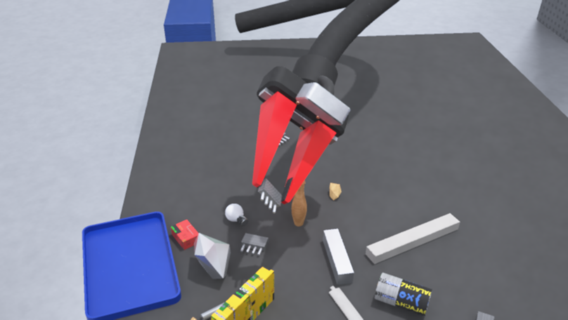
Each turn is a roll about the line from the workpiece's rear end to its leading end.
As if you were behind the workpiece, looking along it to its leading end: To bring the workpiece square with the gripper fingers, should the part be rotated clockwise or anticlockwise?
clockwise
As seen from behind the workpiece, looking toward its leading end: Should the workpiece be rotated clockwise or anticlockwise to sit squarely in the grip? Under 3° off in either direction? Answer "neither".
clockwise
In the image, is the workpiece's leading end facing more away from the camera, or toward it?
toward
